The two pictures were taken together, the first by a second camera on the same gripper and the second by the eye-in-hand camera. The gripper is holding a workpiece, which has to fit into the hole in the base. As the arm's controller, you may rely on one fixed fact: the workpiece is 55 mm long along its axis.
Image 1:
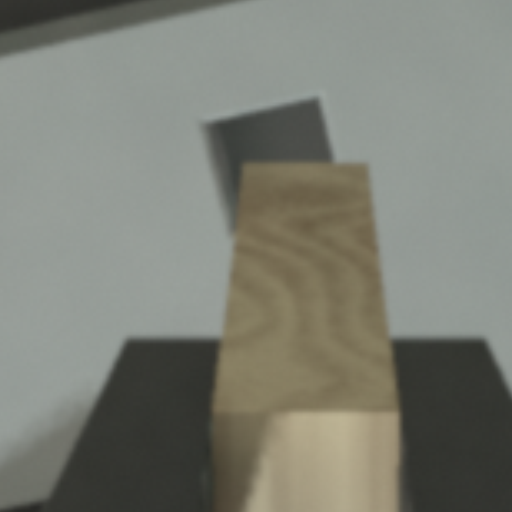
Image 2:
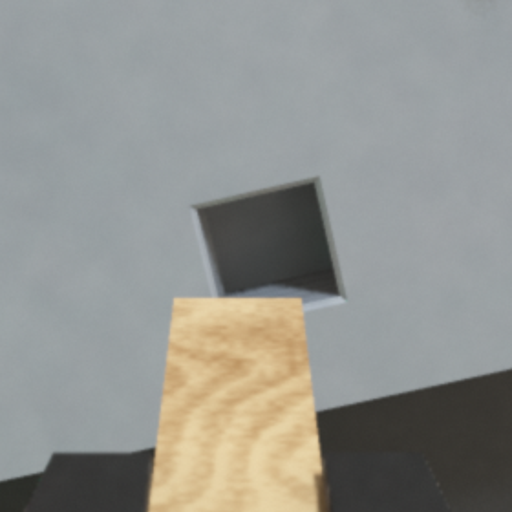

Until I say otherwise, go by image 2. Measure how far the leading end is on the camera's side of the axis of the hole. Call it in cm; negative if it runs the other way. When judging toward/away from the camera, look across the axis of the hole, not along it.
-0.21

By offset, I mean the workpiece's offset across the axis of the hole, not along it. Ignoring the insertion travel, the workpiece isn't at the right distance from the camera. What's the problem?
It's too far from the camera.

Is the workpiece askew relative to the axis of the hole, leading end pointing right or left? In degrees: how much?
0°

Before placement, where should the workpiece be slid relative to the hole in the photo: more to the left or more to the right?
It should be slid more to the right.

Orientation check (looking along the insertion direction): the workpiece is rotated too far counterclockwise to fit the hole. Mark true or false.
False

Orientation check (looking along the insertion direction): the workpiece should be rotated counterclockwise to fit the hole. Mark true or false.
True

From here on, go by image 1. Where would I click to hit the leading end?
(305, 221)

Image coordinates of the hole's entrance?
(275, 165)

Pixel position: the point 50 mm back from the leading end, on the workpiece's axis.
(305, 461)

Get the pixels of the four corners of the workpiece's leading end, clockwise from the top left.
(243, 162), (367, 162), (366, 279), (245, 279)

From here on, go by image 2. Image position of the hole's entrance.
(268, 254)

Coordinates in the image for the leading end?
(237, 358)

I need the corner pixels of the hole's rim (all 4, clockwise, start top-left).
(196, 210), (314, 183), (340, 297), (224, 323)

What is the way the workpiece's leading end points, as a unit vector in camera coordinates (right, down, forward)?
[0.00, -0.34, 0.94]

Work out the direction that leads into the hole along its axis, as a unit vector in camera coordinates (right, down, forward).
[0.00, -0.34, 0.94]

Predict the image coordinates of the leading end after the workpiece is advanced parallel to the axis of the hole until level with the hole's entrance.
(237, 276)

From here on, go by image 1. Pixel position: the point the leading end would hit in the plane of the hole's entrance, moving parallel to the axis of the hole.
(305, 144)
